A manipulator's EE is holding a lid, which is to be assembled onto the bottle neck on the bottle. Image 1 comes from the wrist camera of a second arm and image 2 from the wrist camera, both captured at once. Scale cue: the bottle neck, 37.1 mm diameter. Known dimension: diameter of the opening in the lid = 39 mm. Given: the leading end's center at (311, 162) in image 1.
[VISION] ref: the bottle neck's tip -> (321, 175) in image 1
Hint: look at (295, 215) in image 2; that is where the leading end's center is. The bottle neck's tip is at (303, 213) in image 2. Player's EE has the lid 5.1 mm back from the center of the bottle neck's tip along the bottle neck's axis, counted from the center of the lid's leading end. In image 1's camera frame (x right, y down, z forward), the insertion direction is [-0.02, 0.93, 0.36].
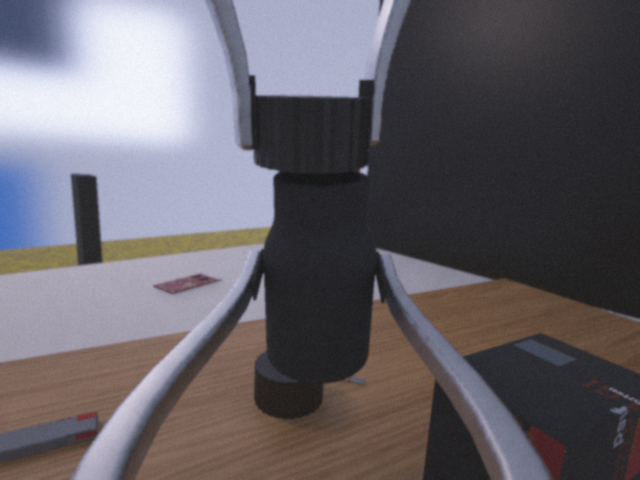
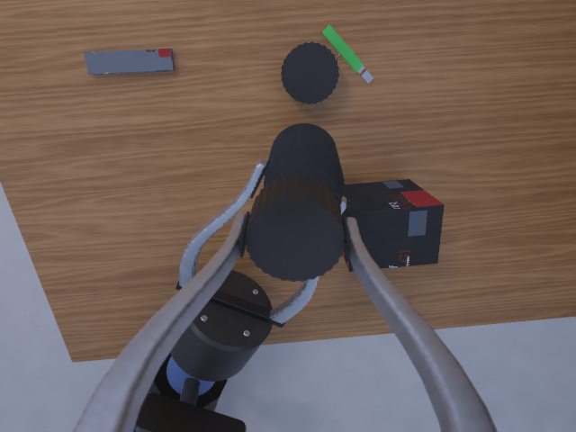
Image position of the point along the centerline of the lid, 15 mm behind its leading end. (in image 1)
(311, 120)
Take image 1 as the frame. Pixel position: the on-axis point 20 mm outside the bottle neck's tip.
(323, 121)
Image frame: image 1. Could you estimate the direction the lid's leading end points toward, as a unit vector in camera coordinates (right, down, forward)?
[-0.02, 0.93, 0.36]
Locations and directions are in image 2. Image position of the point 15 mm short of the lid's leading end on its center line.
(295, 232)
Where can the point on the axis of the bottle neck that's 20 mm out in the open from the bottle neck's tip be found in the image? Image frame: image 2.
(303, 235)
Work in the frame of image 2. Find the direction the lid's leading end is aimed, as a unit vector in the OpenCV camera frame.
[0.04, -0.50, 0.86]
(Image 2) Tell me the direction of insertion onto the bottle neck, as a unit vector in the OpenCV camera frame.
[0.04, -0.50, 0.86]
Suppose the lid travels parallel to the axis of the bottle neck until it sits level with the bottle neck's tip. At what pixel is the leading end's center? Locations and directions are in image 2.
(296, 210)
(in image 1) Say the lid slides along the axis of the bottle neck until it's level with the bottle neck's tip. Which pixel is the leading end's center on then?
(310, 175)
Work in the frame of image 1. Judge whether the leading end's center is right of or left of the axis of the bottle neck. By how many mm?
4.1 mm left
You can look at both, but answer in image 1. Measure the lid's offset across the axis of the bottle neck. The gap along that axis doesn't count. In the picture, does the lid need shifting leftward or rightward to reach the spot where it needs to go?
It needs shifting rightward.
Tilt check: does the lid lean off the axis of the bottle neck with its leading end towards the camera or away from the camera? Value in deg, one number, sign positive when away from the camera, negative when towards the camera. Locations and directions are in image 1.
0.0
